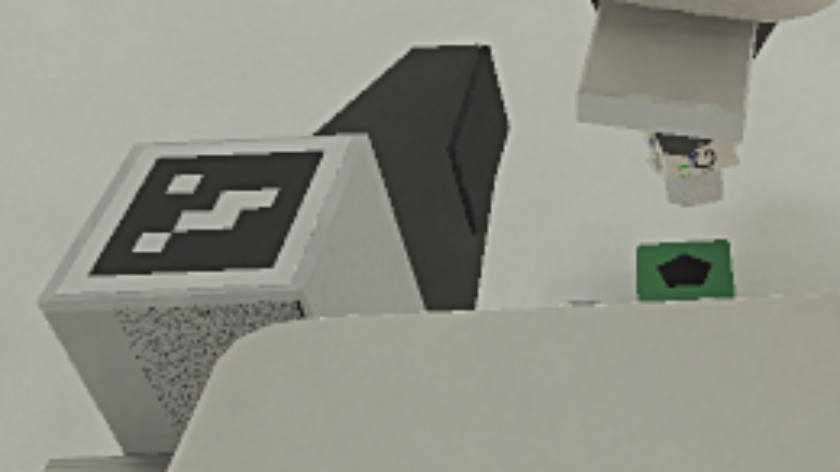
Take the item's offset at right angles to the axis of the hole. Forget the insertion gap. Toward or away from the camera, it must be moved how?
Away from the camera

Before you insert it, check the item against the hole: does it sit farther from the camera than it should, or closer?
Closer

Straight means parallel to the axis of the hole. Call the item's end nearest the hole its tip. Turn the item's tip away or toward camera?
away

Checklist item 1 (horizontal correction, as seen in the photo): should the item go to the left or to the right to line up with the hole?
Left

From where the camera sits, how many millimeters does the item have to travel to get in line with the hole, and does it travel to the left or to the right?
3.1 mm, to the left

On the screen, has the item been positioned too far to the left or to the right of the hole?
It has been positioned too far to the right.

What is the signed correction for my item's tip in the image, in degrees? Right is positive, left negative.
-7°

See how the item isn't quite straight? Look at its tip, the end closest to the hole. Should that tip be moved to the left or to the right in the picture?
Left

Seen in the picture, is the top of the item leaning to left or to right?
left
